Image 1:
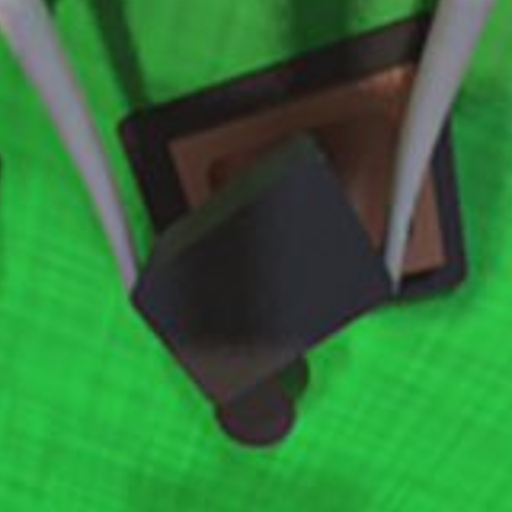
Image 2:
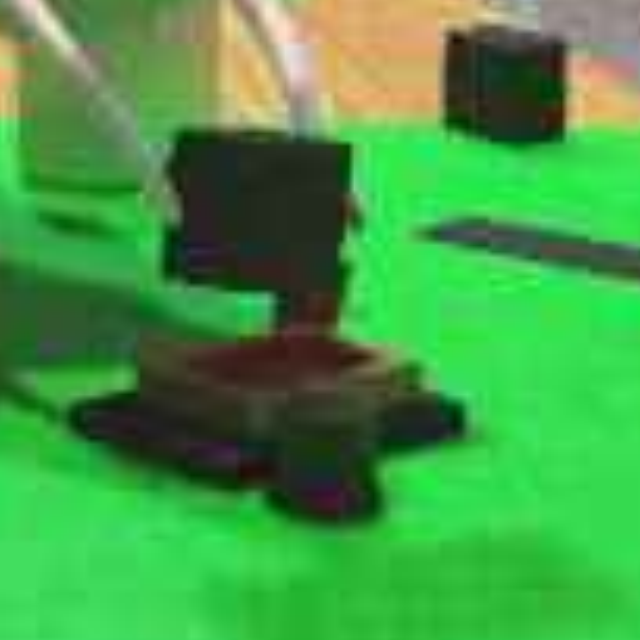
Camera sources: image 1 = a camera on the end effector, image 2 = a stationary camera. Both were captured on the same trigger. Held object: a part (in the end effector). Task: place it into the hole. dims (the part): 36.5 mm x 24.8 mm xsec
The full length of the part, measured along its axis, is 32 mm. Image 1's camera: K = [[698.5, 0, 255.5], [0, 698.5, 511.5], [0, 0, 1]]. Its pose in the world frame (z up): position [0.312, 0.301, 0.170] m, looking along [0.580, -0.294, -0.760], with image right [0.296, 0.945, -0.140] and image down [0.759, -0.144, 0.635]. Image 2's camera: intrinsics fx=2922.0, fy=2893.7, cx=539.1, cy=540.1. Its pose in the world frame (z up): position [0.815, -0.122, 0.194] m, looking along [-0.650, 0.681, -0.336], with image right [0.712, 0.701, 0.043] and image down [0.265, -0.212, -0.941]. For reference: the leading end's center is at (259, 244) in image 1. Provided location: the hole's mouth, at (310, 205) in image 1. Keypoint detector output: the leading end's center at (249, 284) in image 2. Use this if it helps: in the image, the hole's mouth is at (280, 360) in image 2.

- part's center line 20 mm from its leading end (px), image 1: (260, 272)
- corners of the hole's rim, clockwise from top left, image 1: (200, 163), (392, 102), (416, 246), (242, 290)
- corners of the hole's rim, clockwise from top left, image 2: (167, 361), (306, 331), (391, 359), (251, 391)
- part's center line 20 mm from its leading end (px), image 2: (259, 191)
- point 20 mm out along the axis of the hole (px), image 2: (281, 271)
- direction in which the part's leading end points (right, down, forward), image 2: [-0.13, 0.97, 0.18]
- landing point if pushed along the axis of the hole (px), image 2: (248, 366)
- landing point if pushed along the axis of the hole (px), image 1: (270, 214)
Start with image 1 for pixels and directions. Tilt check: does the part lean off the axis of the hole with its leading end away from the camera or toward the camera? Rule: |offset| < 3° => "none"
away
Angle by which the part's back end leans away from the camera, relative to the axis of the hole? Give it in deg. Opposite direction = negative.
-7.9
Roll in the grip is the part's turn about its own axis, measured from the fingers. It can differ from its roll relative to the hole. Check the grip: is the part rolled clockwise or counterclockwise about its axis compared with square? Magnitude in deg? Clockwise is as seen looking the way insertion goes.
counterclockwise, 31.4°
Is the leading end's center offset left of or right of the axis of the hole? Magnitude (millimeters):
left, 7.3 mm
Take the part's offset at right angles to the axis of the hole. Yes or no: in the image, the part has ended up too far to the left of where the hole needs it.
Yes
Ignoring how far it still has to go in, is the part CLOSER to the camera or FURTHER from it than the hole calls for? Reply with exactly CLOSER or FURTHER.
FURTHER
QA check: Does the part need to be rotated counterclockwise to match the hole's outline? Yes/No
No
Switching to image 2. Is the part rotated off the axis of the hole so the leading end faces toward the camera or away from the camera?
toward
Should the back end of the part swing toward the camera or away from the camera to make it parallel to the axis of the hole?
toward
